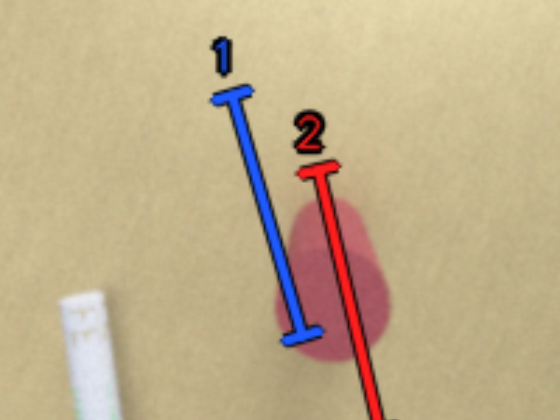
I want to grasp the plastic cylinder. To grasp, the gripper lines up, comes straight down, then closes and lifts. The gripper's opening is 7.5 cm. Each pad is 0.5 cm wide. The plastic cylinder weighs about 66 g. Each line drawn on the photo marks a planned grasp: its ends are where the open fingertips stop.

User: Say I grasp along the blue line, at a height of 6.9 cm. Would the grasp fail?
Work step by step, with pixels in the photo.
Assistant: Open fingertips: [232, 95] and [302, 335]
Way in: clear.
The fingers overlap it by 4.4 cm from their tips.
They only catch its edge, so the first finger pushes it aside.
Answer: Yes.
